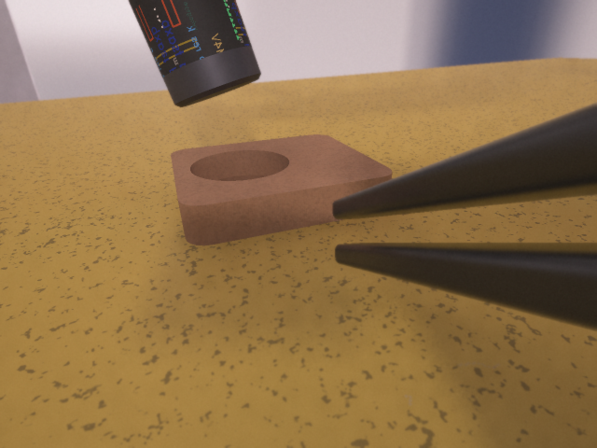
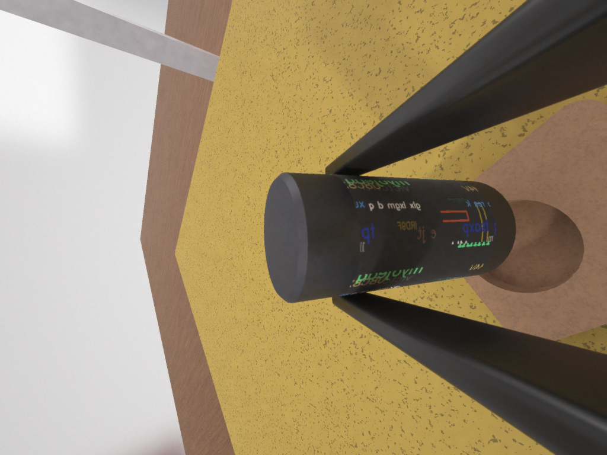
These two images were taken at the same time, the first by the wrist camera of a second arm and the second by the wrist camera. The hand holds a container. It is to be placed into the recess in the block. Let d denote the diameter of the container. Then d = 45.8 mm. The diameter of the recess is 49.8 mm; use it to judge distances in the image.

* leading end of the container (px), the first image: (220, 93)
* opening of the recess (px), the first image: (240, 163)
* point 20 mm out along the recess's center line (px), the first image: (236, 123)
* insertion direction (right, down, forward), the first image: [0.03, 0.89, 0.46]
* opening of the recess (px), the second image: (515, 246)
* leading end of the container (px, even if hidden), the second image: (466, 228)
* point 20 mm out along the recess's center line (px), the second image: (506, 249)
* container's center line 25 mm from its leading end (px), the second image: (428, 230)
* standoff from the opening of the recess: 32.3 mm
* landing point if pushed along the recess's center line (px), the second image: (486, 226)
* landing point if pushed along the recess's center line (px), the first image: (227, 156)
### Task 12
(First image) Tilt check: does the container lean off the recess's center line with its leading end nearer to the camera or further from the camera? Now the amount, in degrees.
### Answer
nearer, 9 degrees
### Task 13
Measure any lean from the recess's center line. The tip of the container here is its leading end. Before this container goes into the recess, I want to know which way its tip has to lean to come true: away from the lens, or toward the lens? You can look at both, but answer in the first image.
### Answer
Away from the lens
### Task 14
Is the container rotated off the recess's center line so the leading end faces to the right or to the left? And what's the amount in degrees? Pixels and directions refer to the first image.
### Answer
right, 16 degrees
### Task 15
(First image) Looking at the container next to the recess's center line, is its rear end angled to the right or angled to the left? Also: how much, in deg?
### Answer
left, 16 degrees
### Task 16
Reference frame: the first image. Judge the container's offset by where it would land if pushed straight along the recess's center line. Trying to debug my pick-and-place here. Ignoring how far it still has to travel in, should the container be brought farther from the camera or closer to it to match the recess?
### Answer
Closer
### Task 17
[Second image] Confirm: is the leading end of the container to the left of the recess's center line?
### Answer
yes
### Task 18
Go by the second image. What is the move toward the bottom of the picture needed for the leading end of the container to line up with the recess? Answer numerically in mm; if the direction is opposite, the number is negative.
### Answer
10.1
